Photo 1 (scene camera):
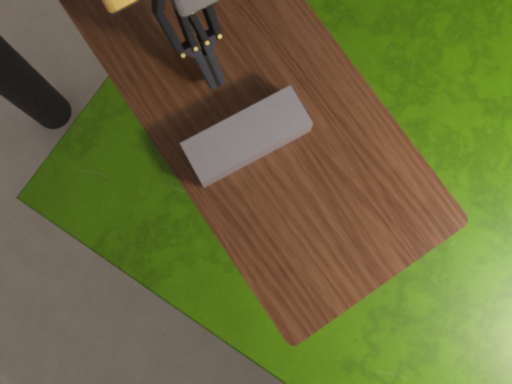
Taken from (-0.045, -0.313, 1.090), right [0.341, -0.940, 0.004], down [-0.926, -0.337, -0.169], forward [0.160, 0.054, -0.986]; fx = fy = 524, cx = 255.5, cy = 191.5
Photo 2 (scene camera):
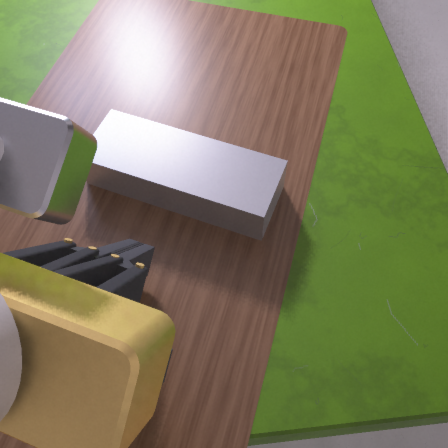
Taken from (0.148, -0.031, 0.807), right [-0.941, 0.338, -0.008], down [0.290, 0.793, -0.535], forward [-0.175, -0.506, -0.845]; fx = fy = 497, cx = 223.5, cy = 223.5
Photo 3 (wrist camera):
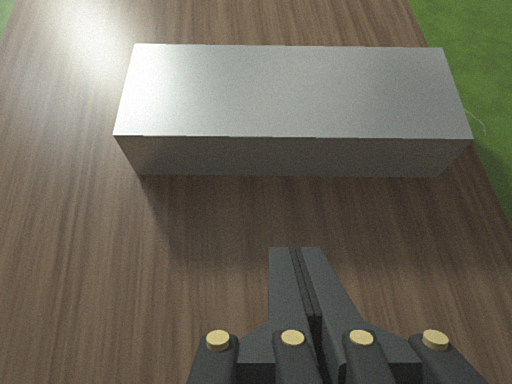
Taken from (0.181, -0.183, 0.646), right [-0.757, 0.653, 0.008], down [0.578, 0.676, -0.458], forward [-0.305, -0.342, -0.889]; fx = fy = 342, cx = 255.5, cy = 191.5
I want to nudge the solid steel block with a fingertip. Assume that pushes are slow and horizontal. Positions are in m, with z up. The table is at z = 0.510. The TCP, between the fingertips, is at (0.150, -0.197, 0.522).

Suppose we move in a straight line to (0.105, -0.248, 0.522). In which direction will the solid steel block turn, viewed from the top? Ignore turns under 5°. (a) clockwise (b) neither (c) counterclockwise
b
